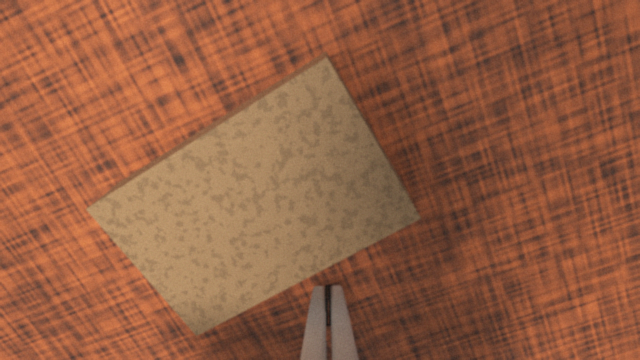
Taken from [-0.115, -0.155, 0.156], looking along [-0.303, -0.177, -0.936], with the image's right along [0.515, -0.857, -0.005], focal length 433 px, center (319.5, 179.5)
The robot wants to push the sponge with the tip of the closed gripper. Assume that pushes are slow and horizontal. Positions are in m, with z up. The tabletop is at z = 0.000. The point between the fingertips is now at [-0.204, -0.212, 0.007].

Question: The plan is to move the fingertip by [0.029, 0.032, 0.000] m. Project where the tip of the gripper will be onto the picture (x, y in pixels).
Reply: [295, 200]

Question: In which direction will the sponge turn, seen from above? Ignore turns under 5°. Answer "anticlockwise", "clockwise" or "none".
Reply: anticlockwise

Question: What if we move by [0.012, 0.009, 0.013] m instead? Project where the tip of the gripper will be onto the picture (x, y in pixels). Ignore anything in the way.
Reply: [324, 280]

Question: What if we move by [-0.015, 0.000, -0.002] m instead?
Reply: [309, 316]

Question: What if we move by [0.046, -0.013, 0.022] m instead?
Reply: [435, 249]

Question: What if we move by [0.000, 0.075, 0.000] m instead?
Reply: [158, 207]
